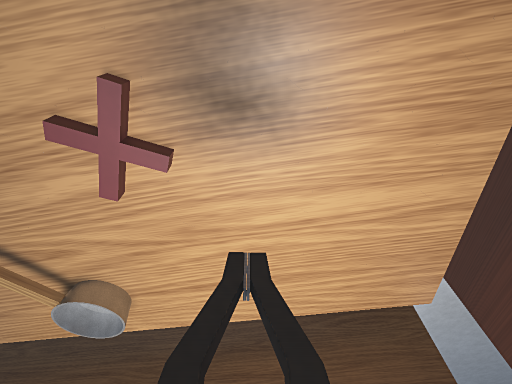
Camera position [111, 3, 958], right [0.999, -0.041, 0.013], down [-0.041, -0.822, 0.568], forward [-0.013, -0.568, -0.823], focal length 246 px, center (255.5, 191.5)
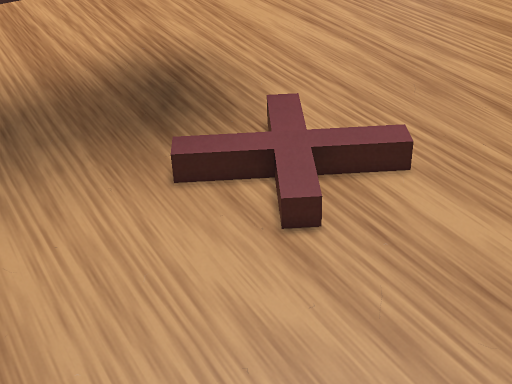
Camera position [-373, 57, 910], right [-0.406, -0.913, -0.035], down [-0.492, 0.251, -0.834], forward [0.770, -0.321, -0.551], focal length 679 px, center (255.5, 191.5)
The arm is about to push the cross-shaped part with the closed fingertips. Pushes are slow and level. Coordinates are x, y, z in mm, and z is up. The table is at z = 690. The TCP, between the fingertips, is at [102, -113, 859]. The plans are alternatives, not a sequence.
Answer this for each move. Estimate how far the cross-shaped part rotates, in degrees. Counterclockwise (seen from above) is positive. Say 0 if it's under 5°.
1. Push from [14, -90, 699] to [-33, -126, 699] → -27
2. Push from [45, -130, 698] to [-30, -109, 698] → 0
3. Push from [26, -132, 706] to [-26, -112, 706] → 0
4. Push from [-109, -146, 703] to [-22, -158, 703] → 47
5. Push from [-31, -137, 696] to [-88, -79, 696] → -37
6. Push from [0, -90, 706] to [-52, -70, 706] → 27
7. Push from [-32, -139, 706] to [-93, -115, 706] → -40
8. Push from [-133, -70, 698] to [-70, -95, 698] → 0
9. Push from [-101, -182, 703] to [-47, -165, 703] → 22
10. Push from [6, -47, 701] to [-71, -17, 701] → 38
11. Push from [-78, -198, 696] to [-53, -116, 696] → 0
